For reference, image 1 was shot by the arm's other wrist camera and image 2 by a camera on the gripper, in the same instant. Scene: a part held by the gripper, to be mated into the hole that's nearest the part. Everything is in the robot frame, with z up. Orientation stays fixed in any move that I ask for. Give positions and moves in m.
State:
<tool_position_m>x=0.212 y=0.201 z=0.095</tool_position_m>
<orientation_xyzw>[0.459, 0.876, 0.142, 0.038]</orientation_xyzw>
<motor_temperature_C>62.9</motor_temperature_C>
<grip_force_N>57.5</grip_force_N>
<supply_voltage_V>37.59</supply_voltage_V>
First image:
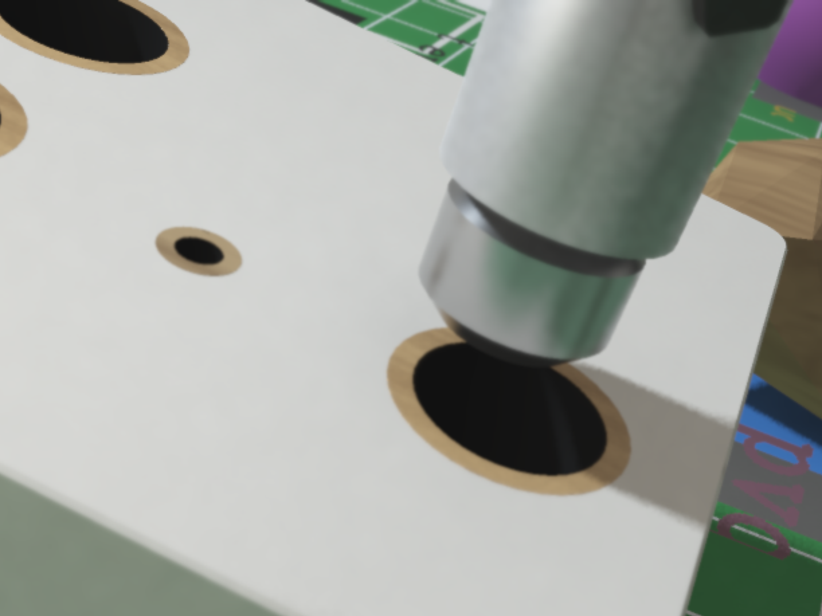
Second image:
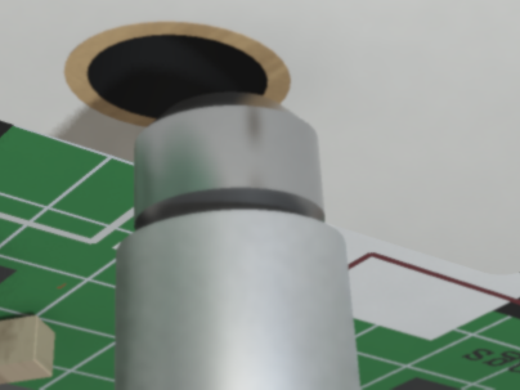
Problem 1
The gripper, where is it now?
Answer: x=0.212 y=0.201 z=0.095
